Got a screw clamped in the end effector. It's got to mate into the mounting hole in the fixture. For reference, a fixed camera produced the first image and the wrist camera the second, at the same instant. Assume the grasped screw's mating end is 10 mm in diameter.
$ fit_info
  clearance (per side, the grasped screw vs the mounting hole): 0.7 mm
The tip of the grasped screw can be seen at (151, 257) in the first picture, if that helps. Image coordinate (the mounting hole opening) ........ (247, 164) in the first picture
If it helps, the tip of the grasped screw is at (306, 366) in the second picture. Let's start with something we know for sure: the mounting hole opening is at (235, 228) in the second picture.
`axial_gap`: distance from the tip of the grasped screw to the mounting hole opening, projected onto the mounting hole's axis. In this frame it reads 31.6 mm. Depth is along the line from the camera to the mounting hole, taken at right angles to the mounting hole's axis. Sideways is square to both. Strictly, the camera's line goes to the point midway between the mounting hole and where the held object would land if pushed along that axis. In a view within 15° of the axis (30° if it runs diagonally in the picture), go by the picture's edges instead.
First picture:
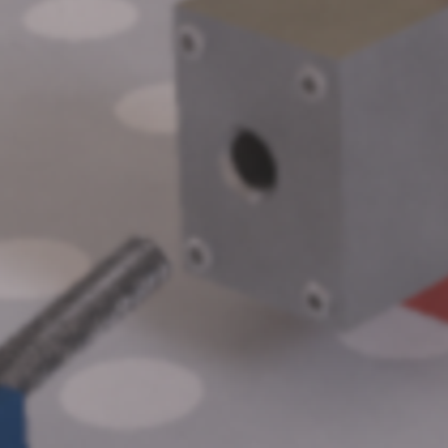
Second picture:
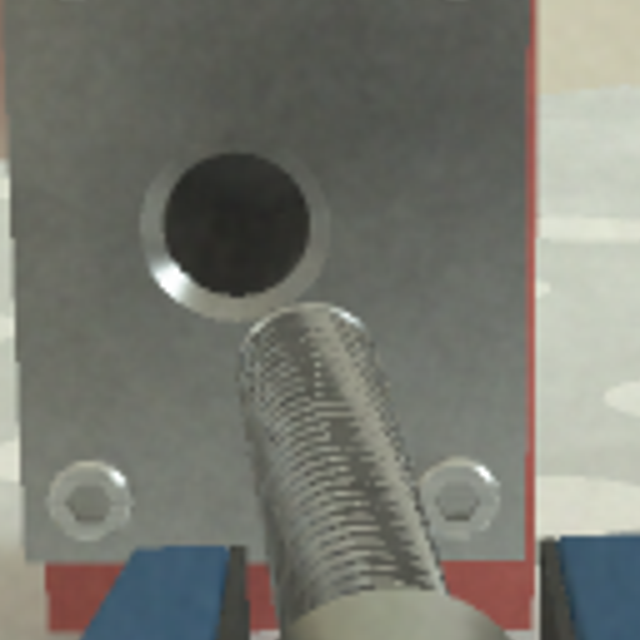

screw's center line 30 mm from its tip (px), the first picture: (43, 347)
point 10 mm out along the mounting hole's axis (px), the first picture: (209, 183)
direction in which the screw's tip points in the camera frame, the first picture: [0.56, -0.47, 0.69]
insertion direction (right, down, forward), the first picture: [0.64, -0.32, 0.70]
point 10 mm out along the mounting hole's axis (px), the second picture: (230, 251)
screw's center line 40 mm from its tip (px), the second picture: (363, 609)
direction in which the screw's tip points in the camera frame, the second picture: [-0.13, -0.40, 0.91]
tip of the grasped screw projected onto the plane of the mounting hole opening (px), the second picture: (314, 280)
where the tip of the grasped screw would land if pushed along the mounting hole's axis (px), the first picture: (273, 194)
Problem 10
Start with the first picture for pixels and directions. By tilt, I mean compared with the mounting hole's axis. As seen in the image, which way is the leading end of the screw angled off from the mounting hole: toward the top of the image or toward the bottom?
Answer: top
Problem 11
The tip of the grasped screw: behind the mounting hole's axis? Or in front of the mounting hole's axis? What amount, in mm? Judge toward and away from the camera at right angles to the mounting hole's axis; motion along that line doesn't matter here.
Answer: in front, 3 mm
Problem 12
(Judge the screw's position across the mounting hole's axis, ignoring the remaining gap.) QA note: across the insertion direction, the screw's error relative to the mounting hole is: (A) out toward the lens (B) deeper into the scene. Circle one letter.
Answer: A
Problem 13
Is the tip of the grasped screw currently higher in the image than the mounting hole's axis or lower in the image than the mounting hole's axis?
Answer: lower
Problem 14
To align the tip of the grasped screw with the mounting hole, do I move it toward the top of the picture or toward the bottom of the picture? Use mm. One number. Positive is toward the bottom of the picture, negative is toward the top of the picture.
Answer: -7
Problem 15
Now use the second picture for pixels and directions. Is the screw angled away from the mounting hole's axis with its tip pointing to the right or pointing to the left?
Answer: left
